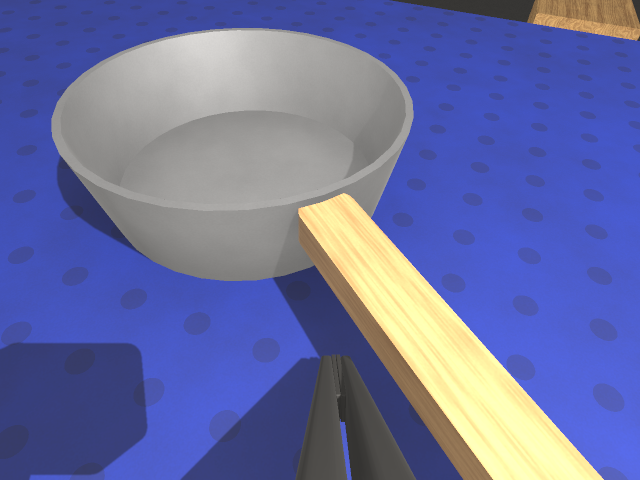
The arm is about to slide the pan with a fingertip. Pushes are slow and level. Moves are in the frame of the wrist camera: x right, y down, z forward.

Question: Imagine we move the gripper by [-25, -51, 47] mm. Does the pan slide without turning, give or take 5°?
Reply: Yes

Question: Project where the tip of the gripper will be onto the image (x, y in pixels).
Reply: [276, 223]

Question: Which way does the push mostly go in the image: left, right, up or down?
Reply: up
